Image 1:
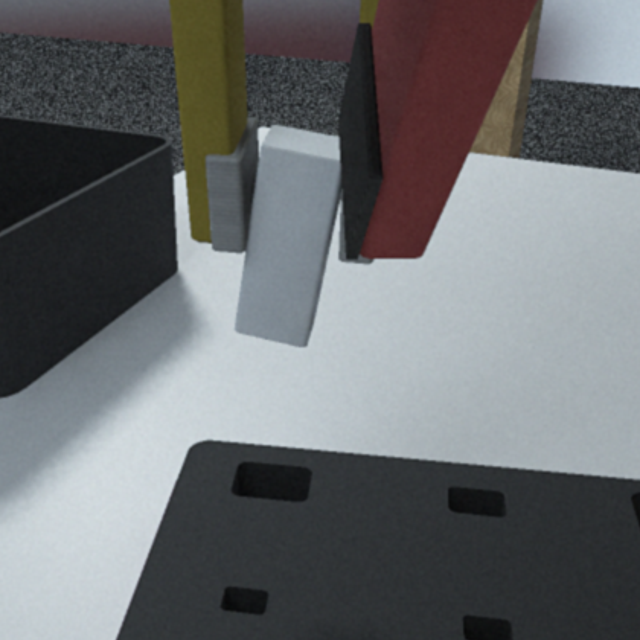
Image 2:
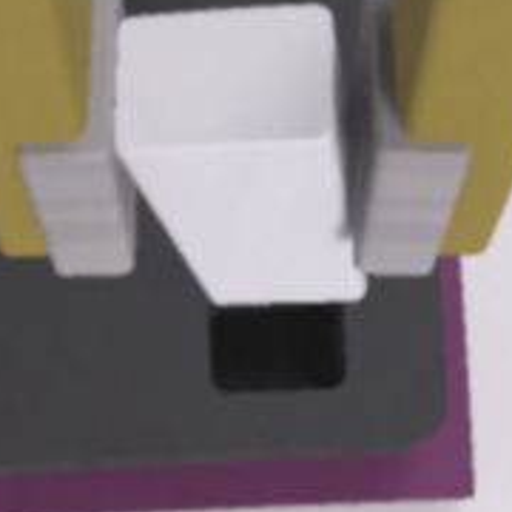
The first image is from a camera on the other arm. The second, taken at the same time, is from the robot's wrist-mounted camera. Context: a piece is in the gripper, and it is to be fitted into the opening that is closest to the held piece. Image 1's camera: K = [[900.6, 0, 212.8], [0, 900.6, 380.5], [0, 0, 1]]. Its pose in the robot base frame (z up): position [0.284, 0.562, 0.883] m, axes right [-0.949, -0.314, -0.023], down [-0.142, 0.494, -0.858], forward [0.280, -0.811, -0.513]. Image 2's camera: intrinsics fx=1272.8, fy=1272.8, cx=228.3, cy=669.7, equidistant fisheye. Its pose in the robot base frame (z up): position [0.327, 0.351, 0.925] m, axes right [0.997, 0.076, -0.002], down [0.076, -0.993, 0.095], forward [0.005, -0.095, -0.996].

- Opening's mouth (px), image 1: [271, 481]
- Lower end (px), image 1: [274, 327]
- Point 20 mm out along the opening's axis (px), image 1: [272, 416]
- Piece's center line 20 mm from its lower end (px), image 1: [288, 250]
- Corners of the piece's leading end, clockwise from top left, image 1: [244, 305], [314, 321], [306, 349], [232, 332]
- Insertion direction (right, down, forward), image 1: [0.02, 0.86, 0.51]
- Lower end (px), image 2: [286, 249]
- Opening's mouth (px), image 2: [277, 340]
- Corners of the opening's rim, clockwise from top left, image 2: [206, 292], [342, 287], [348, 388], [211, 394]
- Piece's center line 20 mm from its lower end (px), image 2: [262, 185]
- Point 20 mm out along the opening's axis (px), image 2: [282, 315]
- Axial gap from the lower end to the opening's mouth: 4.61 cm
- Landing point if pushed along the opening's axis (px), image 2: [273, 323]
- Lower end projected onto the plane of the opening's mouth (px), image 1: [272, 487]
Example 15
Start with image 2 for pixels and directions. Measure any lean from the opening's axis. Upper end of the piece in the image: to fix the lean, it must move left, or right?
right
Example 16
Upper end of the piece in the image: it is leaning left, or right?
left
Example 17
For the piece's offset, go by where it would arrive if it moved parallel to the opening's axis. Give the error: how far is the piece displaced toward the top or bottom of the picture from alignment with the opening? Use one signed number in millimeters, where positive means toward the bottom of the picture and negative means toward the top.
-2.5 mm
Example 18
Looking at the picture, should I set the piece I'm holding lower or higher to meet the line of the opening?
lower
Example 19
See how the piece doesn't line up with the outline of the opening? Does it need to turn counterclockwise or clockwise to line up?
counterclockwise
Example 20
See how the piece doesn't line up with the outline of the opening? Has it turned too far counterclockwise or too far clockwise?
clockwise
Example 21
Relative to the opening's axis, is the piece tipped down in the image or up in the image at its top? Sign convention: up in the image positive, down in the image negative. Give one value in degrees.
4
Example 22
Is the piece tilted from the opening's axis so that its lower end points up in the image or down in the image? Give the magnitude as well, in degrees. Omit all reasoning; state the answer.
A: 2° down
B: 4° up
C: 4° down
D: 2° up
C
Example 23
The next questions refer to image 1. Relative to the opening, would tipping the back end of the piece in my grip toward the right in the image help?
No
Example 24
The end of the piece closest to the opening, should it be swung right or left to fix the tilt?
It should be swung right.
